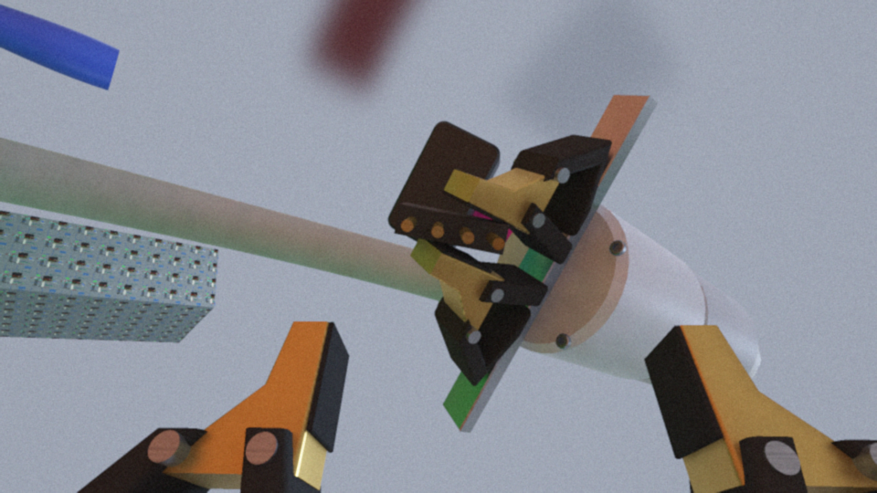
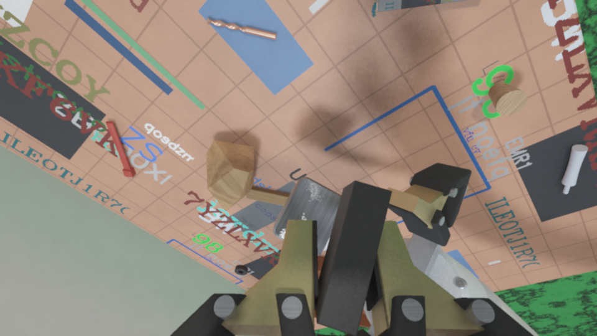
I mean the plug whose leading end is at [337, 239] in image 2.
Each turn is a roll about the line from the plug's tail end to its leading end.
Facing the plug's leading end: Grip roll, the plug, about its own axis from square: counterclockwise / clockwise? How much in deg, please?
16° counterclockwise
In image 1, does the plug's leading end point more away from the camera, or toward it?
toward
